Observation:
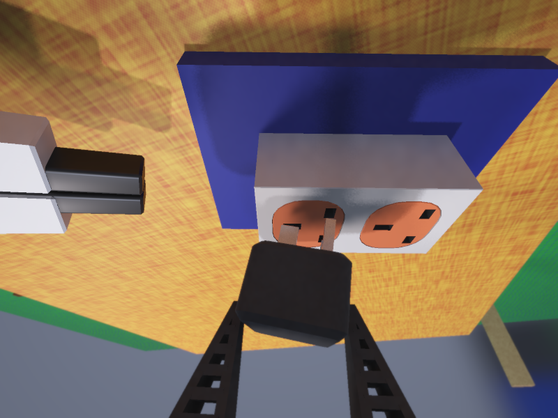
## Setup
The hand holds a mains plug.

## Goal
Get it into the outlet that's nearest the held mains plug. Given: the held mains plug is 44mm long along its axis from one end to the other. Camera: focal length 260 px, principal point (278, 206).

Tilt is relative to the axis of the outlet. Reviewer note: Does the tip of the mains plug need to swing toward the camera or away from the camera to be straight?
The tip needs to swing 8° away from the camera.

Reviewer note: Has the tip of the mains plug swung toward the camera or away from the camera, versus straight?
The tip has swung 8° toward the camera.

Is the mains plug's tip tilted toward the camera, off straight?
Yes.

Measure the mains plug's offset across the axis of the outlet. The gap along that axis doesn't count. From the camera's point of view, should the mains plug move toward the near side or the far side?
Toward the far side.

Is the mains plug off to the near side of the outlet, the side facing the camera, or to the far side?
near

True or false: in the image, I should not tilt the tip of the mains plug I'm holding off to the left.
False

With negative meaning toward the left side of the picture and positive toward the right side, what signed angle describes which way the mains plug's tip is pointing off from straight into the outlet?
+12°

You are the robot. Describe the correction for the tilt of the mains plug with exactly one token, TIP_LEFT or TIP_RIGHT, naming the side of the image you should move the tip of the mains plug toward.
TIP_LEFT

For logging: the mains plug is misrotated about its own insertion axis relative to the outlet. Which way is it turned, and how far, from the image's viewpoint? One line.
counterclockwise 3 degrees

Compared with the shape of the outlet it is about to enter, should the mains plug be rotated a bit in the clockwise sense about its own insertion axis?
Yes
